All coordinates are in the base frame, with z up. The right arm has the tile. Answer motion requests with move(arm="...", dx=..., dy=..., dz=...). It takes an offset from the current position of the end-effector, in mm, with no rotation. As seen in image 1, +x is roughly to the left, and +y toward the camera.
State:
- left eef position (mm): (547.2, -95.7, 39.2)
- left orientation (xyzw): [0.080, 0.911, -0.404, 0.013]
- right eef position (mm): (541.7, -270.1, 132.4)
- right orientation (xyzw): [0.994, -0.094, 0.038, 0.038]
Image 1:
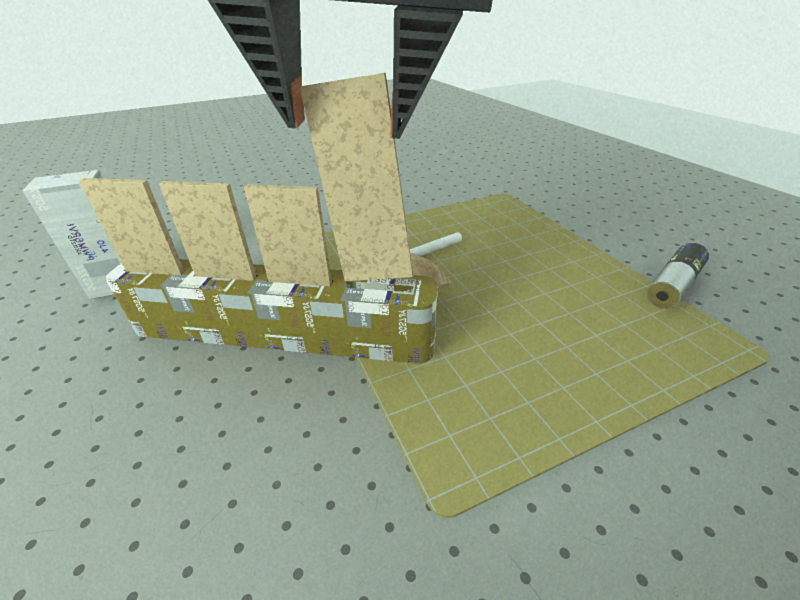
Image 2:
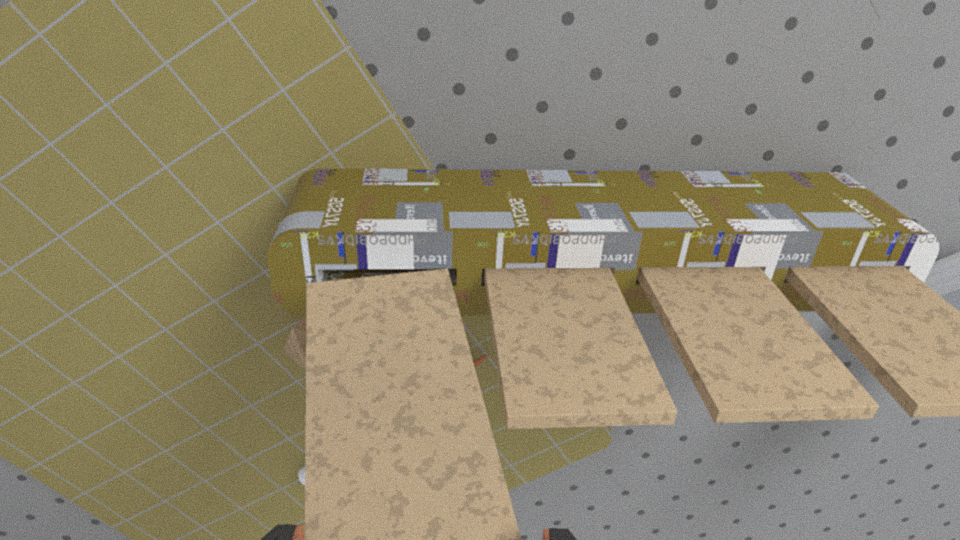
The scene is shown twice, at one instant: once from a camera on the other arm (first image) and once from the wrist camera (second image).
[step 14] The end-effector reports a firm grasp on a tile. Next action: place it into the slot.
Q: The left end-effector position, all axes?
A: (547.2, -95.7, 39.2)

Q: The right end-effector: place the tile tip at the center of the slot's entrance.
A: move(arm="right", dx=0.5, dy=-6.2, dz=-10.7)
